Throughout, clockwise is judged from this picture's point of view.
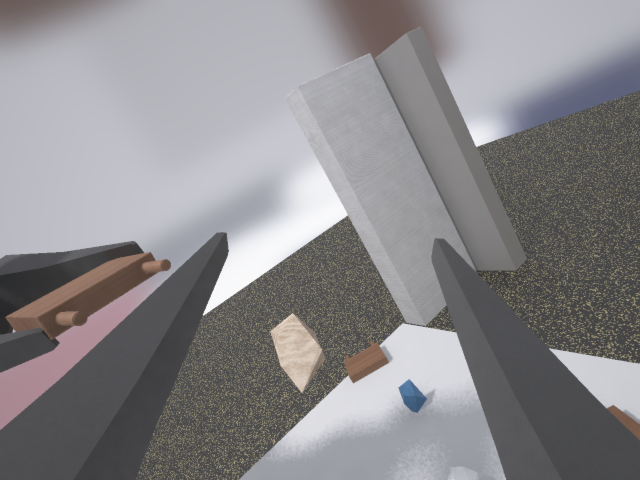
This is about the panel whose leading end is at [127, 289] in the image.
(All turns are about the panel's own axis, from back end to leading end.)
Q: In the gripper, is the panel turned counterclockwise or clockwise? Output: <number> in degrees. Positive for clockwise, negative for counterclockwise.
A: +10
